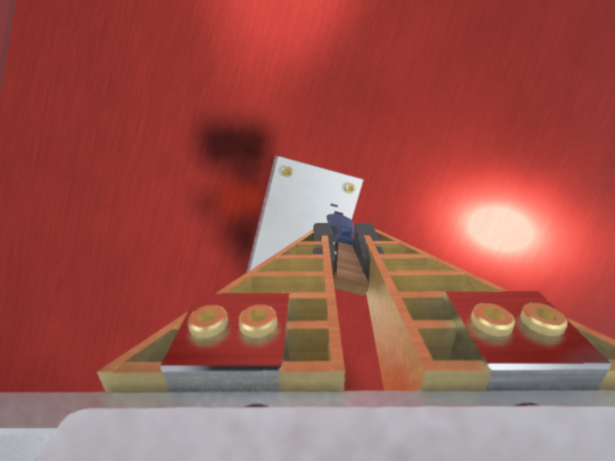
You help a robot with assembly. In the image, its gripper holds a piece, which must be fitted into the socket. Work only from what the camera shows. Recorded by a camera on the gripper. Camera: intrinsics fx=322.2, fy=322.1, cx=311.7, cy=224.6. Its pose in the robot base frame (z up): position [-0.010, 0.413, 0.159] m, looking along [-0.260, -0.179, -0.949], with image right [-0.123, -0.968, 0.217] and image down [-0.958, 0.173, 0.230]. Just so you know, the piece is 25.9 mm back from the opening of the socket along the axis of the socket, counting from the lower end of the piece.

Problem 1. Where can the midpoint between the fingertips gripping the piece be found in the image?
(342, 237)

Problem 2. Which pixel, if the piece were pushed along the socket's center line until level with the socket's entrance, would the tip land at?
(322, 202)

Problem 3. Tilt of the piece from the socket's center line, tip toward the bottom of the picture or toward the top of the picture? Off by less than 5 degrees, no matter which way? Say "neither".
up

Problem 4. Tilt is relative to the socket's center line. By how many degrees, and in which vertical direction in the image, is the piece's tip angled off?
13° up

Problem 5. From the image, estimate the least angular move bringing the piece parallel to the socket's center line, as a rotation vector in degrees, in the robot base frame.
[14, 11, 0]

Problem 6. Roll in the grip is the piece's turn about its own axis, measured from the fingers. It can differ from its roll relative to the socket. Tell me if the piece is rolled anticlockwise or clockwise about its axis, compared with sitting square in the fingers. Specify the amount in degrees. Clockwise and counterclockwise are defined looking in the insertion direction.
Can't tell exactly from this view: somewhere between 43 degrees clockwise and 11 degrees clockwise. A closer look or another angle would help.

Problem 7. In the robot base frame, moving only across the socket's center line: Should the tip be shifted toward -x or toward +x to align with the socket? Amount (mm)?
-x, 2.5 mm

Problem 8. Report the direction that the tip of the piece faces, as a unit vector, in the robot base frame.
[0.19, -0.24, -0.95]

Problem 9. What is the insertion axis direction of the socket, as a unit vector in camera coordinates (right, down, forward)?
[-0.22, -0.23, 0.95]

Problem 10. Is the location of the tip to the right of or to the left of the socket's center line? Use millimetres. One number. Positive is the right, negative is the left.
-5.9

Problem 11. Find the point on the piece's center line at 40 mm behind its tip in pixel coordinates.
(348, 269)

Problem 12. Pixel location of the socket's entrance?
(334, 205)

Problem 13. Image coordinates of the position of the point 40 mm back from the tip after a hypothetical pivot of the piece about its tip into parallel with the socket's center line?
(380, 240)

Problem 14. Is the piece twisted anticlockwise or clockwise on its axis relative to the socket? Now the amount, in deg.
Can't tell exactly from this view: somewhere between 8 degrees clockwise and 24 degrees anticlockwise. A closer look or another angle would help.

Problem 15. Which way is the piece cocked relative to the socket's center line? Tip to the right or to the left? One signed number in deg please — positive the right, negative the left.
12

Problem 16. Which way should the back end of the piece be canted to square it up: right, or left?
It should be canted right.

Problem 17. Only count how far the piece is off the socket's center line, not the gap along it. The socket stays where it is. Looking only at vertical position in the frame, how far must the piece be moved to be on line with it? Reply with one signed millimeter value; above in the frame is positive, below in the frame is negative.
-1.7 mm

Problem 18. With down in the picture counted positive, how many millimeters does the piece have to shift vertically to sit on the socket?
1.7 mm

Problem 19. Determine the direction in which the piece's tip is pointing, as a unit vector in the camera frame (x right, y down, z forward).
[0.00, -0.44, 0.90]

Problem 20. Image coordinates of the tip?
(338, 212)

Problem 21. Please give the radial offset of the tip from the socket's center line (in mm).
6.1 mm
